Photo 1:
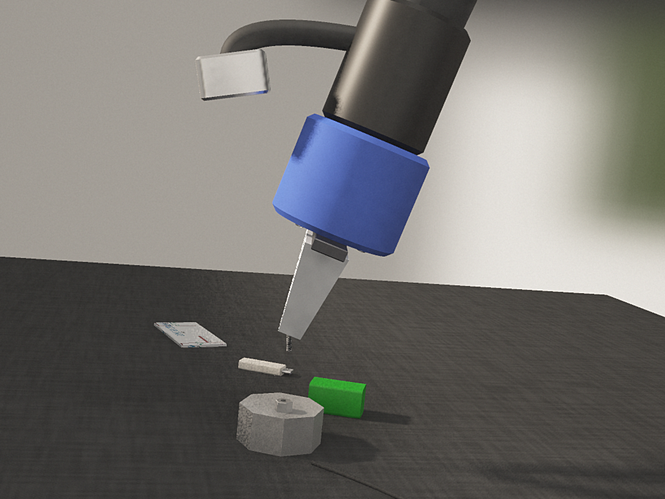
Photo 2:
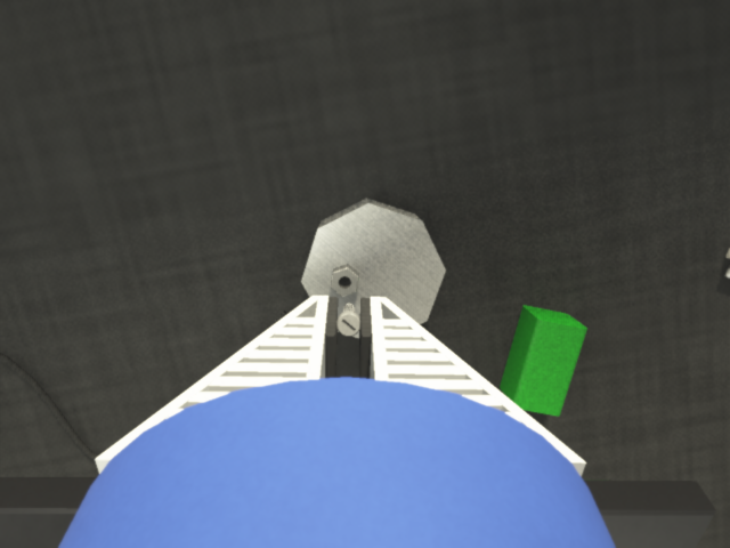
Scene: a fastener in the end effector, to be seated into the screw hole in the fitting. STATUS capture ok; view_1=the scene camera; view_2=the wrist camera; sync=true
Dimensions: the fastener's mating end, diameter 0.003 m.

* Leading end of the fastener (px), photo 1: (289, 350)
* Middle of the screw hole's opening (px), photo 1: (284, 400)
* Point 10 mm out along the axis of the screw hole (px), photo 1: (285, 383)
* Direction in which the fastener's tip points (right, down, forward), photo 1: [-0.01, 0.99, 0.13]
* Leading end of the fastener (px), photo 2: (349, 308)
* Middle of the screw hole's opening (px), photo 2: (344, 282)
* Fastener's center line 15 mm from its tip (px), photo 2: (348, 320)
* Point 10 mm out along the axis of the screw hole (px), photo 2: (344, 290)
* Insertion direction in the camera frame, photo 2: [-0.04, -0.22, 0.97]
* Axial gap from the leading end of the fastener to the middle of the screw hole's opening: 28.7 mm
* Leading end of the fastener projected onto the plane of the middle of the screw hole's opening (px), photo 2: (349, 283)
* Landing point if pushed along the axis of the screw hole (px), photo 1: (284, 399)

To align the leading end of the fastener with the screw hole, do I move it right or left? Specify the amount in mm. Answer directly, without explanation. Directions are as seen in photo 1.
Left, 0.2 mm

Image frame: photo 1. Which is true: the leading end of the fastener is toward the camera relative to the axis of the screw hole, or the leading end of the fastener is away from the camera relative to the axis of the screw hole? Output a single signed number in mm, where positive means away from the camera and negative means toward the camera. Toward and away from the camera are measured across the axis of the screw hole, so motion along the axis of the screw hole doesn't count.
1.6

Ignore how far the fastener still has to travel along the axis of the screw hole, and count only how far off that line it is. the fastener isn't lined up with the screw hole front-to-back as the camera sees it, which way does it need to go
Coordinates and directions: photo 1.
forward, toward the camera

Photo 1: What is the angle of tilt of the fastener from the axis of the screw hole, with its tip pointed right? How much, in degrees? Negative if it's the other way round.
5
